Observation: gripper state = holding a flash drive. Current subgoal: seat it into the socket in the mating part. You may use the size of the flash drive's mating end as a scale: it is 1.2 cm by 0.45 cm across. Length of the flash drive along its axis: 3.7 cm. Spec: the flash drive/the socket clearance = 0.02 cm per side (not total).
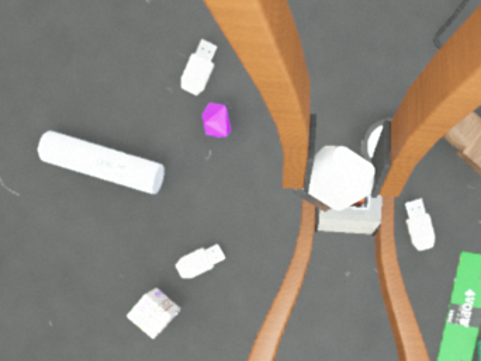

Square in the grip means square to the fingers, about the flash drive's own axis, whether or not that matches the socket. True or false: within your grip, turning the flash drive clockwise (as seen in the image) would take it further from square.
True

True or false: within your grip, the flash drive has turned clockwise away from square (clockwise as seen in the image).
True

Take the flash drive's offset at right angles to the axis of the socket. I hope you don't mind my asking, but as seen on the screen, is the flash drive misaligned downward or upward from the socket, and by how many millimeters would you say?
Downward, 6 mm

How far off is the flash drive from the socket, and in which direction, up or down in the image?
6 mm down

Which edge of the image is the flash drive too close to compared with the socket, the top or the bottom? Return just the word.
bottom

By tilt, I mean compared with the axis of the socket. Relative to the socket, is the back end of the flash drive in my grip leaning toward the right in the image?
Yes

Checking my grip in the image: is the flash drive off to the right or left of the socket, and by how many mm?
Left, 16 mm

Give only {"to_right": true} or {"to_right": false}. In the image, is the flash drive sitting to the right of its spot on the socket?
{"to_right": false}

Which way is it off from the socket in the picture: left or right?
Left

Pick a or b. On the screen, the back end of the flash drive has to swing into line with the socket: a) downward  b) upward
b

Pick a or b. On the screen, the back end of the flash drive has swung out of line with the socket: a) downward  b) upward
a

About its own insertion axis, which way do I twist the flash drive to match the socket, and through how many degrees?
Counterclockwise, through 25 degrees.
